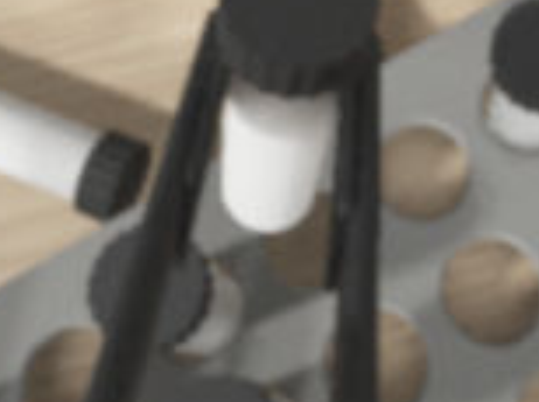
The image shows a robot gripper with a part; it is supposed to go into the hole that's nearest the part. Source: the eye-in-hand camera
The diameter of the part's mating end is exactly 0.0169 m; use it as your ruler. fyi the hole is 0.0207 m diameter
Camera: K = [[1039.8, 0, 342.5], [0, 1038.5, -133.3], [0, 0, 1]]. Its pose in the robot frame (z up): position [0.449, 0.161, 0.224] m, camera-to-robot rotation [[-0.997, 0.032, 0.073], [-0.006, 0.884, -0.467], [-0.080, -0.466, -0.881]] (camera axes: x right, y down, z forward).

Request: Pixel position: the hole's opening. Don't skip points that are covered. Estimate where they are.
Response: (310, 236)
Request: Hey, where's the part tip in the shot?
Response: (269, 185)
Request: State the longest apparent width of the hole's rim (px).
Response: 102
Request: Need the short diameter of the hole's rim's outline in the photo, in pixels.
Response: 95
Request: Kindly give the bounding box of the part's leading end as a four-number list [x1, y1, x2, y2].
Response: [227, 145, 310, 227]
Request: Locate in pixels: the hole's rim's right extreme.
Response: (358, 235)
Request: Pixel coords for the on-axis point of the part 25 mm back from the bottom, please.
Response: (277, 133)
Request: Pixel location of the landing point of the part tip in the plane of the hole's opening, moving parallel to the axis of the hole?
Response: (293, 219)
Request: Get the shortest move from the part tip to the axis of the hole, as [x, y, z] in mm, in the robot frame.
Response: [-3.6, 3.5, 0.0]
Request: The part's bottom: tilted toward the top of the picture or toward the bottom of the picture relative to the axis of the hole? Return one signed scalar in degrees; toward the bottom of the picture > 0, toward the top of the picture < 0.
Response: 8
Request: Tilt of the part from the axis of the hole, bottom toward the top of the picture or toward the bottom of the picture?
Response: Down
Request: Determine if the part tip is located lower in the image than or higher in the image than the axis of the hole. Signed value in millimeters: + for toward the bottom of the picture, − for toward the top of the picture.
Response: -3.5
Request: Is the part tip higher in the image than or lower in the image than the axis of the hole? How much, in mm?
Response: 3.5 mm higher
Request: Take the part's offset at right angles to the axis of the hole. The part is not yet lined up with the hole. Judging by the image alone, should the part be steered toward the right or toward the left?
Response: Toward the right
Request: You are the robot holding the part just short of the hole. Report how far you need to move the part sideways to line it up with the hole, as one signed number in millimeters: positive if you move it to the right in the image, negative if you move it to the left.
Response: +3.6 mm
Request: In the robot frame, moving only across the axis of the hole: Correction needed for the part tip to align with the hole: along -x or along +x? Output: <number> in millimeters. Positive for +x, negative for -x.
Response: -3.6
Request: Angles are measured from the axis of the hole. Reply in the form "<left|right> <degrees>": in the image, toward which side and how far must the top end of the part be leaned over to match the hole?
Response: left 11
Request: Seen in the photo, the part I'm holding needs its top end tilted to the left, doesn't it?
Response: Yes
